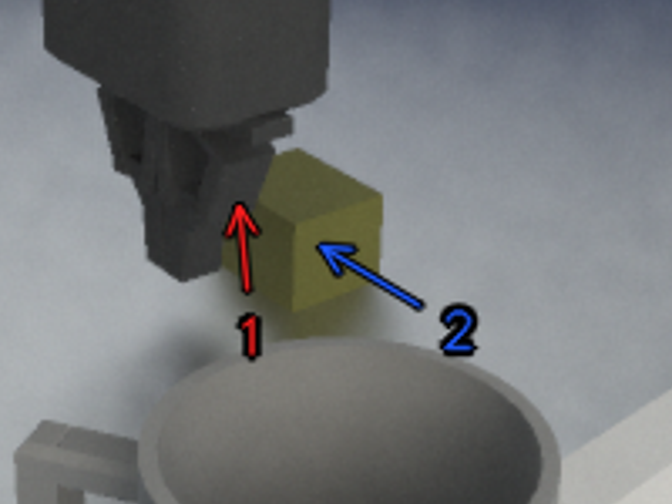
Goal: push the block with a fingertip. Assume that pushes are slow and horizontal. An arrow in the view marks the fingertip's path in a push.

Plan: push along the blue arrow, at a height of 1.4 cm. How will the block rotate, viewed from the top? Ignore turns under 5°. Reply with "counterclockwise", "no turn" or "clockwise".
no turn
